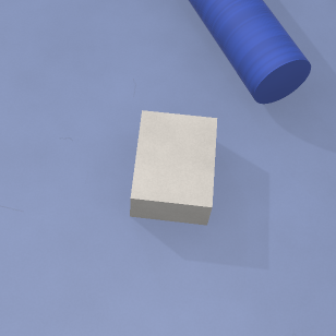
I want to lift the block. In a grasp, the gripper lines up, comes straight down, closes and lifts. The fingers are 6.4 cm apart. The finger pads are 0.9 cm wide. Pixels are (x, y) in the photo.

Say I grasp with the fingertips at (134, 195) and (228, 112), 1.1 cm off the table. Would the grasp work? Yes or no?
No
